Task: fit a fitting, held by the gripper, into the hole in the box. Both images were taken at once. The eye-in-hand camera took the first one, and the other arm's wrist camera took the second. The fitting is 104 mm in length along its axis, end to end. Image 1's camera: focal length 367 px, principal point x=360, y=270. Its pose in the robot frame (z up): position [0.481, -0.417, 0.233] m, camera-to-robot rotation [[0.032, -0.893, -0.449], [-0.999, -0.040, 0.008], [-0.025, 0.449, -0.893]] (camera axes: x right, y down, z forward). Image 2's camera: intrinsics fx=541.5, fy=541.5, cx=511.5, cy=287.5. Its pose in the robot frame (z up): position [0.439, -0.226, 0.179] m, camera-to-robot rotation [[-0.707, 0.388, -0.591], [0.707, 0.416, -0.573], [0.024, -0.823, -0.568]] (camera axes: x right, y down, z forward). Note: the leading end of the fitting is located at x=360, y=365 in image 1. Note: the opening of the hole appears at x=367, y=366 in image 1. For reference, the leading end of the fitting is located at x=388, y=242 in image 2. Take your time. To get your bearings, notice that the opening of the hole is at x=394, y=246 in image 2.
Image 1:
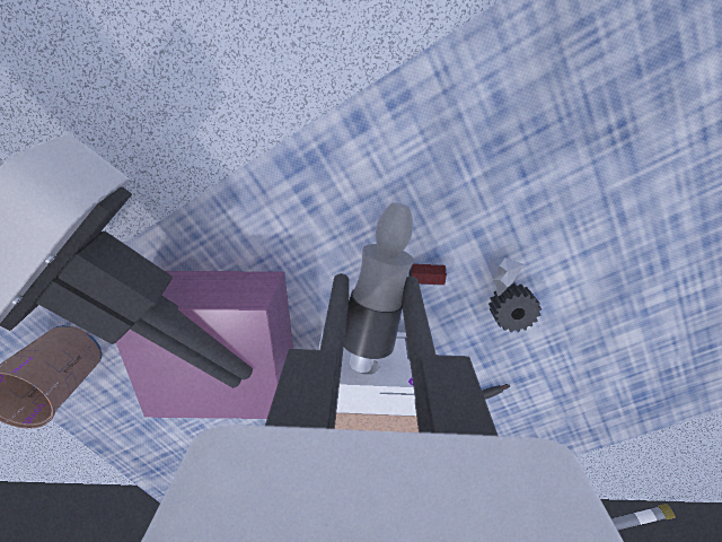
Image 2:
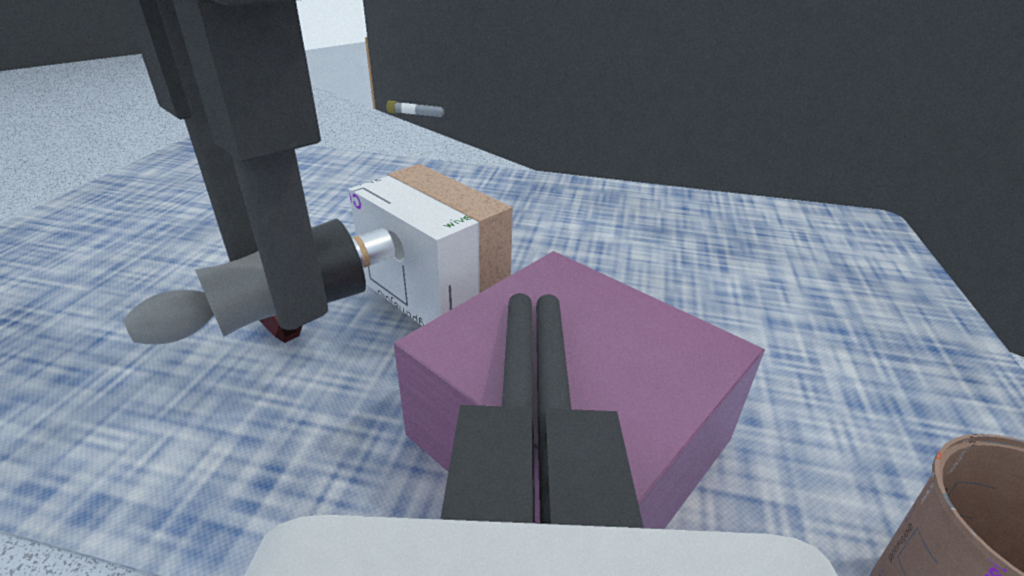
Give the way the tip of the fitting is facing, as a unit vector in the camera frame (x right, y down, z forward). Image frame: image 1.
[-0.20, 0.89, 0.40]
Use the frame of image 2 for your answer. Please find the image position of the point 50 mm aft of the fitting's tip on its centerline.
x=277, y=280
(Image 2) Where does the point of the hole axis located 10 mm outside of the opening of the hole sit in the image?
x=376, y=253
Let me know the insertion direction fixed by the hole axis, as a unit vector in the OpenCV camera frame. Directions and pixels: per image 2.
[0.71, -0.39, 0.59]
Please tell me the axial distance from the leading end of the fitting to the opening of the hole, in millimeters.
5.7 mm
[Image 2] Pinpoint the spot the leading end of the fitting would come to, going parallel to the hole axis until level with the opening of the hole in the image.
x=398, y=238
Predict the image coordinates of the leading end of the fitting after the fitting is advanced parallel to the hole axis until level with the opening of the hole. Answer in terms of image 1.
x=360, y=372
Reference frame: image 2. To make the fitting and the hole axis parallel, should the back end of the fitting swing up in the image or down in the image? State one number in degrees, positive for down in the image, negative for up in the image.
3.0
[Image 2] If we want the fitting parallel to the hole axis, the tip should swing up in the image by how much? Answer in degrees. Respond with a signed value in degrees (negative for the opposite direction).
3.0
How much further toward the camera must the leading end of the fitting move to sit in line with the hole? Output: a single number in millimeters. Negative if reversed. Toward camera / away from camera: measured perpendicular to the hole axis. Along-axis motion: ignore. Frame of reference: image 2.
-7.1
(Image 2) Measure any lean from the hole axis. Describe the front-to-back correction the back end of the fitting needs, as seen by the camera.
Leaning toward the camera
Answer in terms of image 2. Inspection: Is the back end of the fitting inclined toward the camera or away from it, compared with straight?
The back end is inclined 9.5° away from the camera.
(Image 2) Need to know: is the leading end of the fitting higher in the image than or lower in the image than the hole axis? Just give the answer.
higher
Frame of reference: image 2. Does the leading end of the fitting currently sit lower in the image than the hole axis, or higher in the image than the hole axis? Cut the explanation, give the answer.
higher
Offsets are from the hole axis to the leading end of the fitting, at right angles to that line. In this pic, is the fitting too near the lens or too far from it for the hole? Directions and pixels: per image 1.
Too near
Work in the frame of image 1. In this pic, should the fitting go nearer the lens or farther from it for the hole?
Farther
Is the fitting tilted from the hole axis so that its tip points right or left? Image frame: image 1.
left
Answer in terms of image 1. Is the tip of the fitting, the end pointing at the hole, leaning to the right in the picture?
No
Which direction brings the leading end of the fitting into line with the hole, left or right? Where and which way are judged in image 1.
right
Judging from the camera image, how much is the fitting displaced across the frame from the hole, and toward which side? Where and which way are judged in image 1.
4.4 mm toward the left
